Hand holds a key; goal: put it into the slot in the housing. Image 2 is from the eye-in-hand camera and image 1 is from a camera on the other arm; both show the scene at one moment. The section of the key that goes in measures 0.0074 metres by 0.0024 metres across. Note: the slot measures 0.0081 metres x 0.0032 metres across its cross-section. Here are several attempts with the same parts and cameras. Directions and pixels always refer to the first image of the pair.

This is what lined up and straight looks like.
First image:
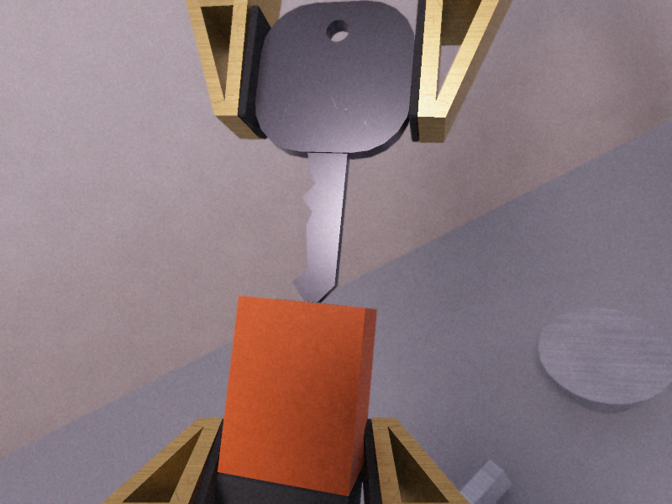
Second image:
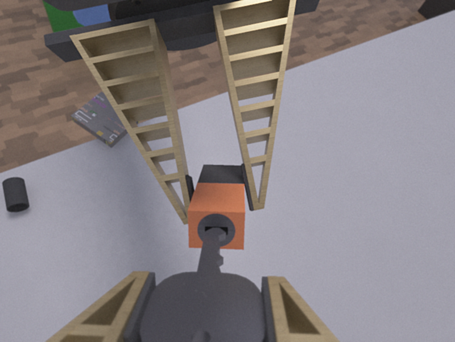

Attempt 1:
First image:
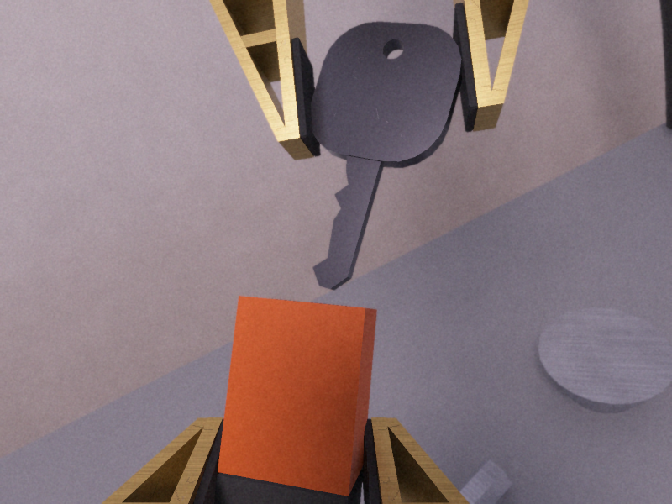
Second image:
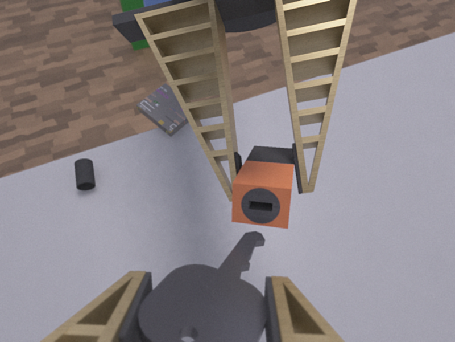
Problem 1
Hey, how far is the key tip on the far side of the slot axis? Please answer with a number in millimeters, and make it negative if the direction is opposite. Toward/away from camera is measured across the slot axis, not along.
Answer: +9.1

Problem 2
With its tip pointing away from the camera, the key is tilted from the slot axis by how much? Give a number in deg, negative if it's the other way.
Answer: +2

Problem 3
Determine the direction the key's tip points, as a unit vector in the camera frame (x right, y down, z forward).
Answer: [-0.28, 0.96, -0.07]

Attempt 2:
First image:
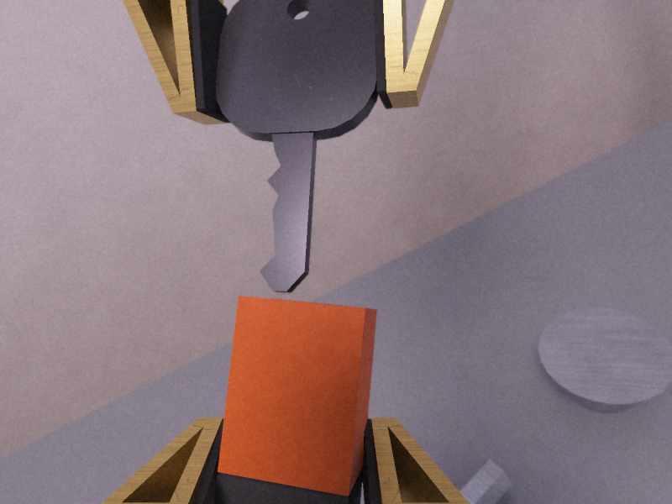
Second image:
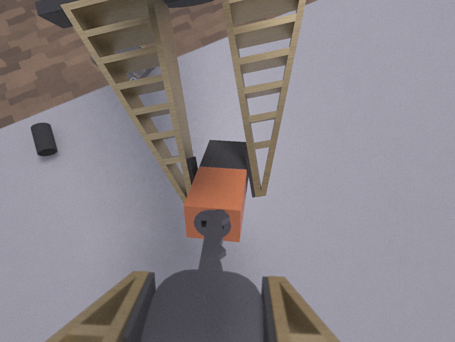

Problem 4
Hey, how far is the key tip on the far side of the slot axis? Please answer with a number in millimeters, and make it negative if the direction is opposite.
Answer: -5.8

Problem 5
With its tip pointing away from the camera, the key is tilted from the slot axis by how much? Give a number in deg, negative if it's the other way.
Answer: -3

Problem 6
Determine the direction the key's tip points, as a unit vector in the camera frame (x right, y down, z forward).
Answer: [-0.05, 0.98, -0.17]

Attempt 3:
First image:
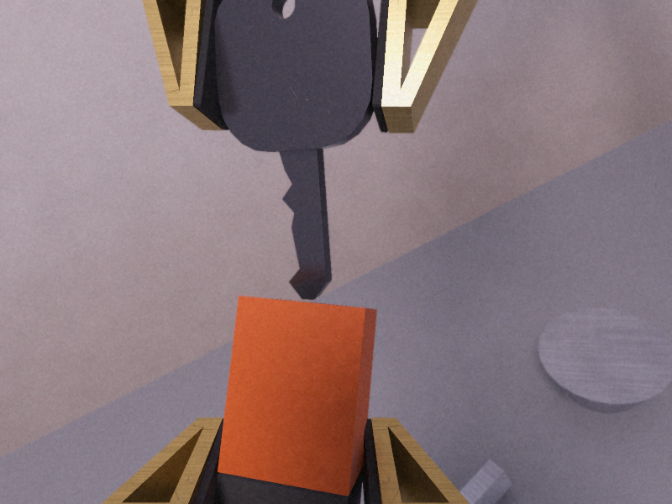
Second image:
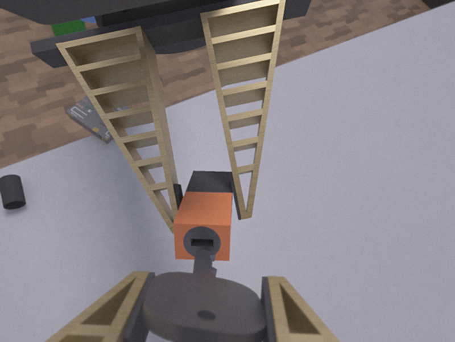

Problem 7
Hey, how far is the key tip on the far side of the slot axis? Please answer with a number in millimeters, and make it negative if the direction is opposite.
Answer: +4.0

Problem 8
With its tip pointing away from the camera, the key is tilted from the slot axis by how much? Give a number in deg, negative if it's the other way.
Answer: +17

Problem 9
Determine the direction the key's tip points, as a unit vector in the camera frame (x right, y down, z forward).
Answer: [0.06, 0.98, 0.18]

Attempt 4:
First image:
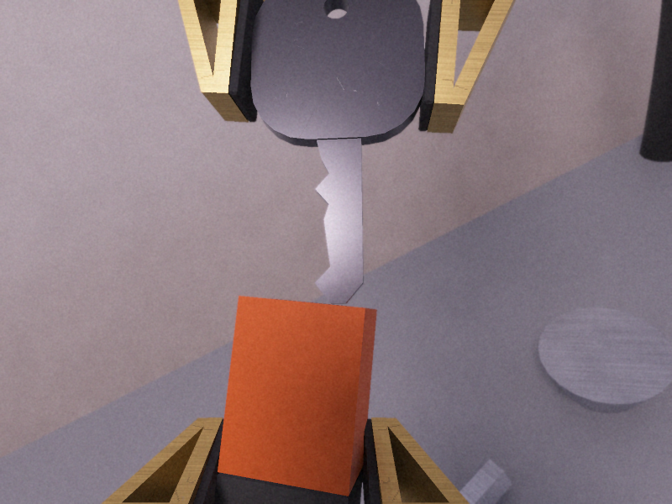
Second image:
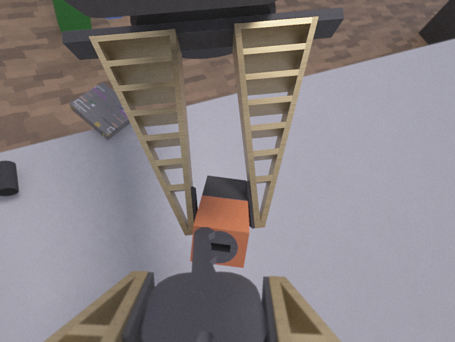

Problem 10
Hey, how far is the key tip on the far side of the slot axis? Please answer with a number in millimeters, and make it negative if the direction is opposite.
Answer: -7.6

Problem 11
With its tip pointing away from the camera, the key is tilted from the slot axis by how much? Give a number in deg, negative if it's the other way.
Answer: -1

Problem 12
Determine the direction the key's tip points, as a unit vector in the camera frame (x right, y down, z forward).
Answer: [0.00, 0.99, -0.14]
